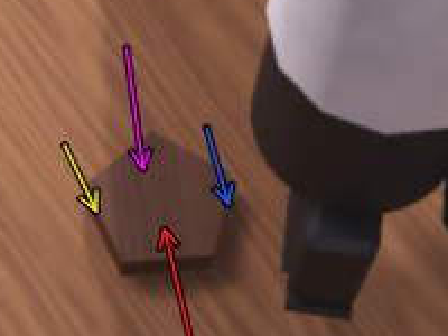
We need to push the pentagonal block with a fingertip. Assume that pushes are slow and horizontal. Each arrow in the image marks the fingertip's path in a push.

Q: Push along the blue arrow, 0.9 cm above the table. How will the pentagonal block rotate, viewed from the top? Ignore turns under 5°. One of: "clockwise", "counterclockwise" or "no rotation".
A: clockwise
